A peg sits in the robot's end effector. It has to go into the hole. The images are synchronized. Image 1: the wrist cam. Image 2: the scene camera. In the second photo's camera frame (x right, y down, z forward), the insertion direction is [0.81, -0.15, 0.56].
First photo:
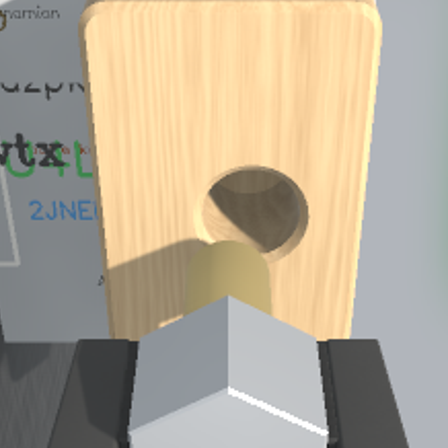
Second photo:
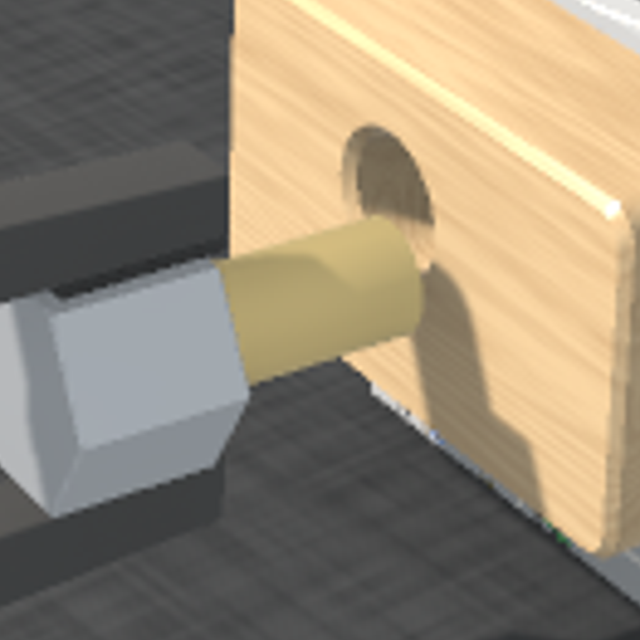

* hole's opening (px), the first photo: x=250, y=218
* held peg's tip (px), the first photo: x=227, y=277
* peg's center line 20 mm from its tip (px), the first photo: x=228, y=336
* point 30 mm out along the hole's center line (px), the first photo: x=254, y=308
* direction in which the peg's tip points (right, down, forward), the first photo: [0.00, -0.63, 0.78]
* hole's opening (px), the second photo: x=386, y=204
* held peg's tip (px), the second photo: x=389, y=276
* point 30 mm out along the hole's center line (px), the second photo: x=203, y=262
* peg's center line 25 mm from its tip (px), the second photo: x=230, y=323
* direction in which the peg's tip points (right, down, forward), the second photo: [0.83, -0.14, 0.53]
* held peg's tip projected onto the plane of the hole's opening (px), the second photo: x=426, y=263
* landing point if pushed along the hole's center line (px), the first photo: x=227, y=260
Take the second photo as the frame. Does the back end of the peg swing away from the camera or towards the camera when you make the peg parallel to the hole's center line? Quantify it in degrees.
towards, 2°
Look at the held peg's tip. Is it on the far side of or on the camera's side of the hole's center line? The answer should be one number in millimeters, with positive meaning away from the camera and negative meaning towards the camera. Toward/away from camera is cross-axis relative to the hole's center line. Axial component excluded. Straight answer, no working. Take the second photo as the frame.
-5
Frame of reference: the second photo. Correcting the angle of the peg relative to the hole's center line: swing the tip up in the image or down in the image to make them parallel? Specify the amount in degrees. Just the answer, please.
up, 1°
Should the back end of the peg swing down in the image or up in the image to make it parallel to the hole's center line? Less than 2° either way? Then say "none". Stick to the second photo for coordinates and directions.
none
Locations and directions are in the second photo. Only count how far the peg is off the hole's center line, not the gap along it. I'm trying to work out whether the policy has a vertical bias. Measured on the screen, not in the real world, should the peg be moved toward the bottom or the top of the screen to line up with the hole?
Top
